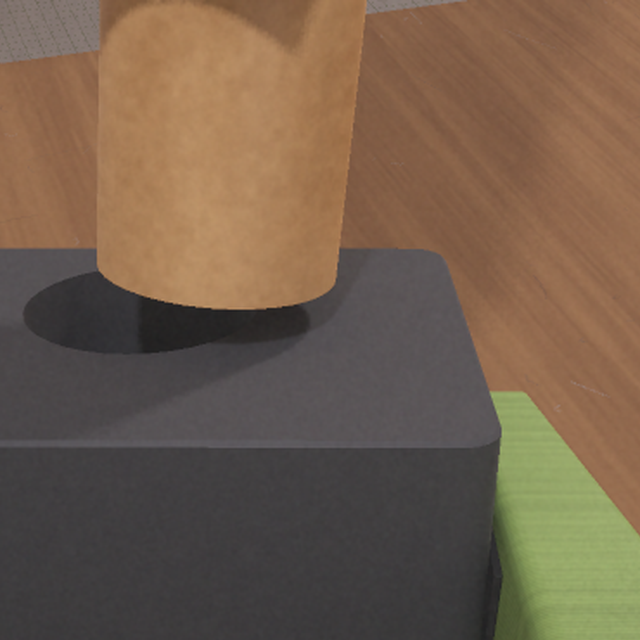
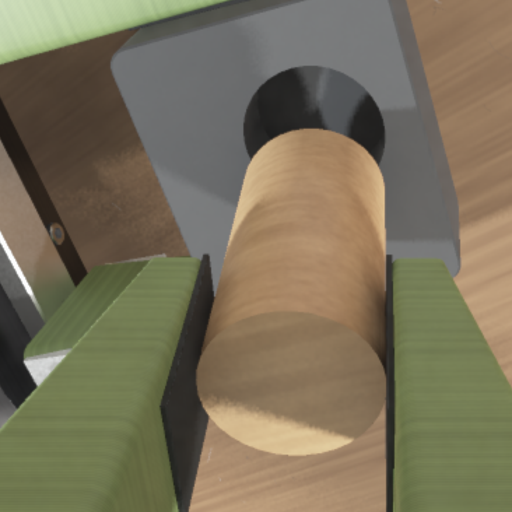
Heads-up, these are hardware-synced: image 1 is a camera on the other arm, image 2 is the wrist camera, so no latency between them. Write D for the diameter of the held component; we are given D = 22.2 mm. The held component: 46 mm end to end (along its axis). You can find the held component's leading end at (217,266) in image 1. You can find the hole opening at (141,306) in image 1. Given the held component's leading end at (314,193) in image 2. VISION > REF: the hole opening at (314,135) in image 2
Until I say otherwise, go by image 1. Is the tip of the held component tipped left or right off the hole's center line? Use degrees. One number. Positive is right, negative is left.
-5
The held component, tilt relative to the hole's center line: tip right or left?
Left
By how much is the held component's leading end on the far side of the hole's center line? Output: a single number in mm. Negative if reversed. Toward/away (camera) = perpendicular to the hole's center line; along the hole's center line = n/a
-3
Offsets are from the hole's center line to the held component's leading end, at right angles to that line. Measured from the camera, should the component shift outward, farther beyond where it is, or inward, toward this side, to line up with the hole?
Outward
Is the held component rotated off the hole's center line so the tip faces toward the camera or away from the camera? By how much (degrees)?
Toward, 1°
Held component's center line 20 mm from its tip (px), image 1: (231,41)
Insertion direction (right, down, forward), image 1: [0.00, 0.88, 0.48]
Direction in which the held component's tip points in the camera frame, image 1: [-0.09, 0.89, 0.45]
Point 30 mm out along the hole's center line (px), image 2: (287,221)
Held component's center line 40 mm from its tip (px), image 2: (295,353)
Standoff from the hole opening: 5 mm
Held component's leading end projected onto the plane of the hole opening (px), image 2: (317,181)
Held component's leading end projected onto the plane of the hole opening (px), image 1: (218,313)
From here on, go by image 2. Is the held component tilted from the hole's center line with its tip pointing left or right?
Left
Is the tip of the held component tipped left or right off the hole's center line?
Left
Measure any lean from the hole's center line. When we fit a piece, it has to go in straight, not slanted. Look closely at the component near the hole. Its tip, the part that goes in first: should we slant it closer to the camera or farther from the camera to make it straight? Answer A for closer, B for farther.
B
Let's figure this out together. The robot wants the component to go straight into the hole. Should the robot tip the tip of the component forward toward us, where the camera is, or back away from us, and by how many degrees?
Back away from us, 3 degrees.
